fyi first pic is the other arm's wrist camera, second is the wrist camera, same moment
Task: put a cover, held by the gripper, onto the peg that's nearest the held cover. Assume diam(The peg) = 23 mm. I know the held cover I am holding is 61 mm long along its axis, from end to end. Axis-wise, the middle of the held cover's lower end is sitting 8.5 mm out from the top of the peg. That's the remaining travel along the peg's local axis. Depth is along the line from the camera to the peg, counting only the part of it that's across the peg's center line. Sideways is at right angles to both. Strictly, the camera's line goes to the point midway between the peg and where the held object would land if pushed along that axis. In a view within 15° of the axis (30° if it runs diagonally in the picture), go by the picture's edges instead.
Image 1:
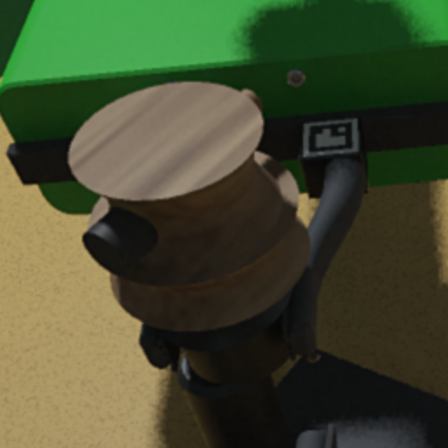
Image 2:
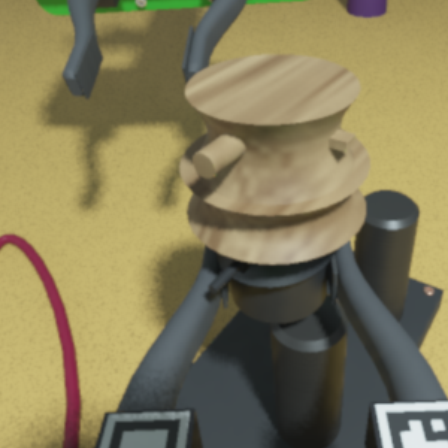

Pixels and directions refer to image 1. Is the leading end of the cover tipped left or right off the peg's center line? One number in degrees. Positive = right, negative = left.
1
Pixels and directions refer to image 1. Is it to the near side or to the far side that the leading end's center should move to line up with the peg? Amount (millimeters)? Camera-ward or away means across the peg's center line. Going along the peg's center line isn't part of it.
5.7 mm to the far side
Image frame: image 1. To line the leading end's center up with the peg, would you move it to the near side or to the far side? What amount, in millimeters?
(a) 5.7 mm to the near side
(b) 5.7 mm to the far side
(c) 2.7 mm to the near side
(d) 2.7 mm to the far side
b
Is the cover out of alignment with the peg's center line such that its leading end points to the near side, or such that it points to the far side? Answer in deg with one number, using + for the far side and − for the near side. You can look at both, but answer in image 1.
1
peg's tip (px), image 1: (219, 359)
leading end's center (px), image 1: (242, 343)
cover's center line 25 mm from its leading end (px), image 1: (216, 270)
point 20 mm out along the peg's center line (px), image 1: (198, 304)
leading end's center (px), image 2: (279, 286)
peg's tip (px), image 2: (308, 314)
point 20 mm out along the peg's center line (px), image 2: (309, 264)
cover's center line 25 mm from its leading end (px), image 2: (276, 217)
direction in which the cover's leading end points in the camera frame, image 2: [0.02, 0.82, 0.58]
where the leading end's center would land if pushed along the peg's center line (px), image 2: (279, 306)
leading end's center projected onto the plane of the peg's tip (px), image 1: (250, 365)
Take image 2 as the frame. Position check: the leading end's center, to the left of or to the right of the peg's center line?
left
